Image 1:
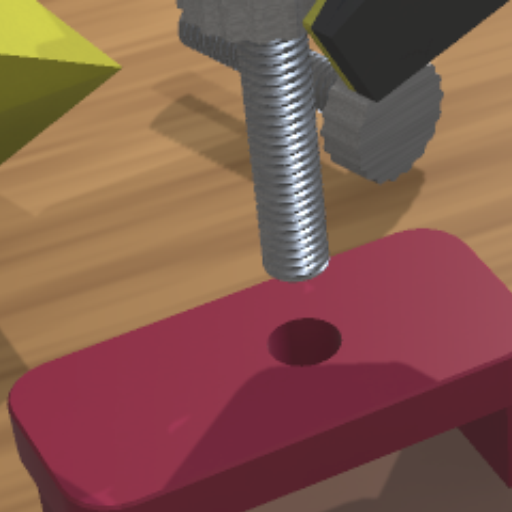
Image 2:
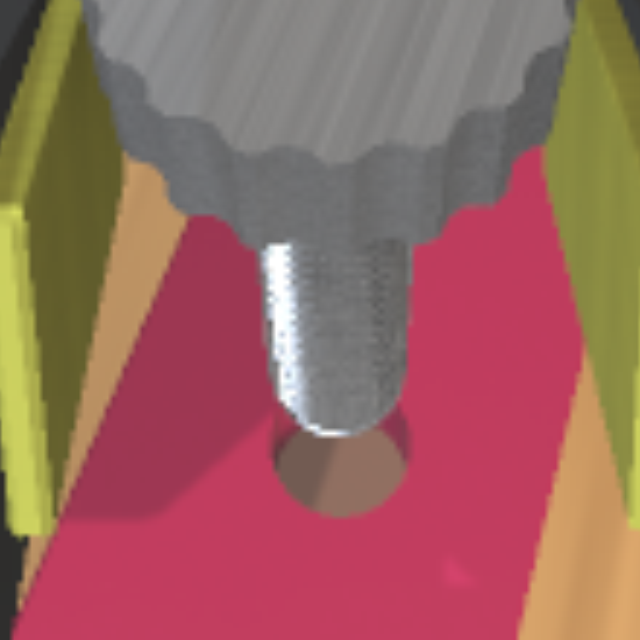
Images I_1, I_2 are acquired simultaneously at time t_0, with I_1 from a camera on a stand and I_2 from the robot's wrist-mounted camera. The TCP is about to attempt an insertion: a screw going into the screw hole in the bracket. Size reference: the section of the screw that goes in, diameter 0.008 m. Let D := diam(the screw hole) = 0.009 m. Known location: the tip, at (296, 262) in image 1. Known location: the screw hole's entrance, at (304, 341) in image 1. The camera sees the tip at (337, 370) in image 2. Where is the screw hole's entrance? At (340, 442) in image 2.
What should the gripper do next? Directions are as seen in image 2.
It's lined up and straight, so slide it straight in.
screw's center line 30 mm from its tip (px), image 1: (272, 37)
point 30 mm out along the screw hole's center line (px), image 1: (281, 130)
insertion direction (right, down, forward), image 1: [0.07, 0.69, 0.72]
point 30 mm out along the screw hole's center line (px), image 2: (336, 227)
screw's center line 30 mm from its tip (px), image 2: (332, 104)
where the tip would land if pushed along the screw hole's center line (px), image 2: (339, 442)
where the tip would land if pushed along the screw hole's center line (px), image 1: (304, 342)
